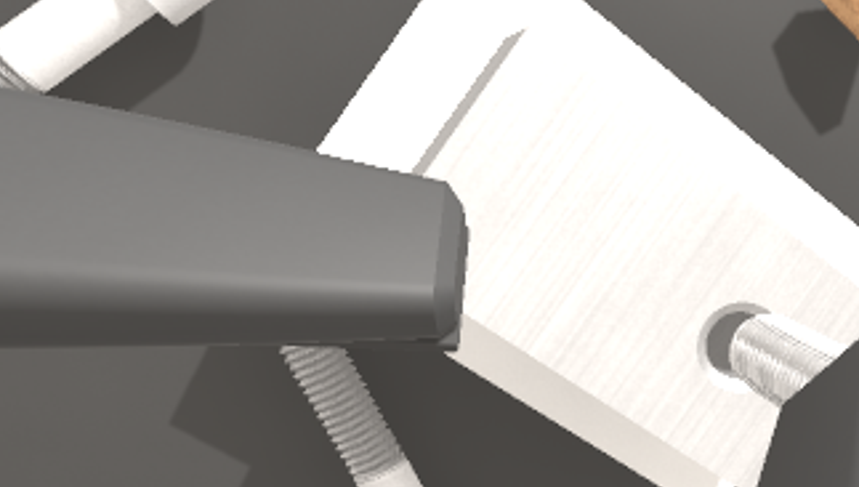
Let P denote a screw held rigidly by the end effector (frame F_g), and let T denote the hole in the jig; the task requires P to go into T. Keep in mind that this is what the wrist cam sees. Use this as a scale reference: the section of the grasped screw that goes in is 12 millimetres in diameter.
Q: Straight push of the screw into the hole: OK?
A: No. Swing the screw's rear end 4° left, pivoting on its tip. Shift the screw 4.9 mm right and 6.6 mm down in the image. Then guide it straight in.
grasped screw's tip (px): [766, 351]
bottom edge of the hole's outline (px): [744, 381]
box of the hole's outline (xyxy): [708, 313, 775, 381]
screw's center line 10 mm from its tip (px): [788, 364]
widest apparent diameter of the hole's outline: 69 px
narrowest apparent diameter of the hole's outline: 66 px
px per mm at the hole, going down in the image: 5.6
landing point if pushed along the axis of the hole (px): [712, 312]
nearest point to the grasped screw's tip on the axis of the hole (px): [799, 392]
